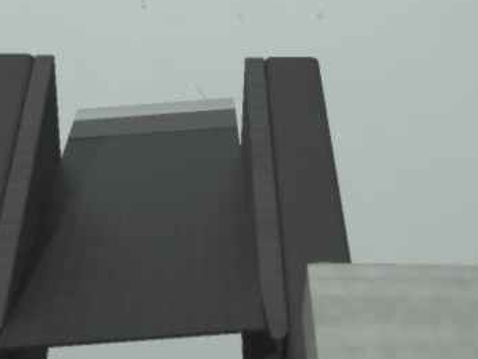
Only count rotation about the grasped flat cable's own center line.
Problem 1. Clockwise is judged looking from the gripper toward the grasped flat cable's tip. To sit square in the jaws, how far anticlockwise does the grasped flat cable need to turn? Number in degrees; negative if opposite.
-5.1

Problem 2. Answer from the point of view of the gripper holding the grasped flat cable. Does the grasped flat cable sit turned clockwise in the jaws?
No

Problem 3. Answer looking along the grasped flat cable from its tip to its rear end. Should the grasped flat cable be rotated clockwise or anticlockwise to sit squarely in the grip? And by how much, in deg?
Anticlockwise, 5.1 degrees
